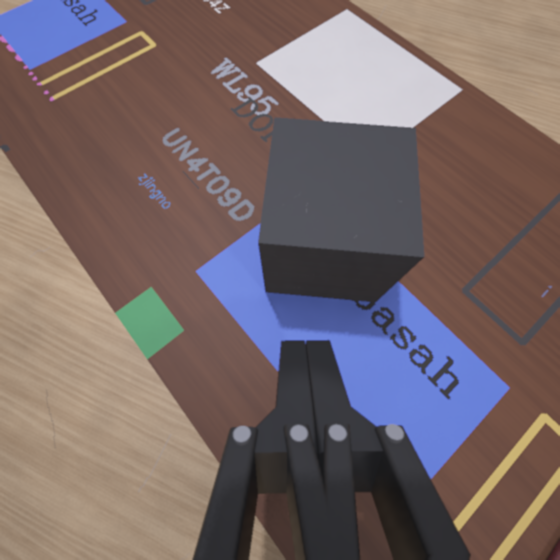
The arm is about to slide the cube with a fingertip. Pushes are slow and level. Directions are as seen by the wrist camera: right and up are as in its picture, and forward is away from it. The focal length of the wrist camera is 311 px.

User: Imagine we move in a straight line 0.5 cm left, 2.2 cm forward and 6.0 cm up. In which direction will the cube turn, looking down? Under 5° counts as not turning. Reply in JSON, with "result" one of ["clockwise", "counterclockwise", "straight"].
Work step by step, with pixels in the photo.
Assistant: The push goes from (304, 360) to (289, 220).
In the photo, it goes mostly up.
The center of mass is at (330, 220). Projected to the push's height, it's at (332, 214).
The push's line passes left of the center of mass.
Pushing up, left of the center of mass, turns it clockwise.
Answer: {"result": "clockwise"}

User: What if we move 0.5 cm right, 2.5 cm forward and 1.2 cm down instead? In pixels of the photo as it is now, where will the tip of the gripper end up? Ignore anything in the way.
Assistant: (311, 372)

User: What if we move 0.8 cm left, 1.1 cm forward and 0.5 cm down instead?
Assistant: (284, 365)

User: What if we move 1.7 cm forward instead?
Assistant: (301, 350)

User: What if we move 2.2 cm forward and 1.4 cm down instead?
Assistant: (301, 378)

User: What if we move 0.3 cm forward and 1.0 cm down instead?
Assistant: (304, 383)
